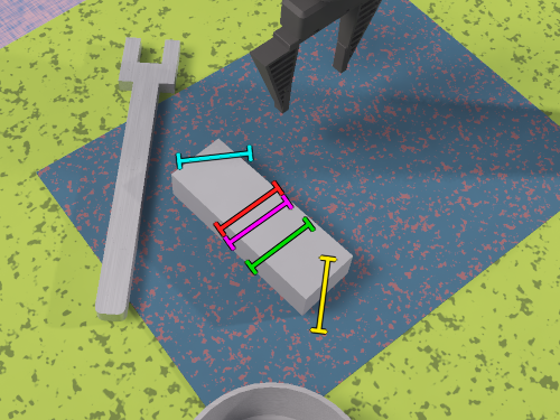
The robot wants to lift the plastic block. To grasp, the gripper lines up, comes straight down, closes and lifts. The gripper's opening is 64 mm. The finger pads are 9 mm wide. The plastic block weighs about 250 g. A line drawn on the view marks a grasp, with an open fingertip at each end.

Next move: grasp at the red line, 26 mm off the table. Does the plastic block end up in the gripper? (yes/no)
yes
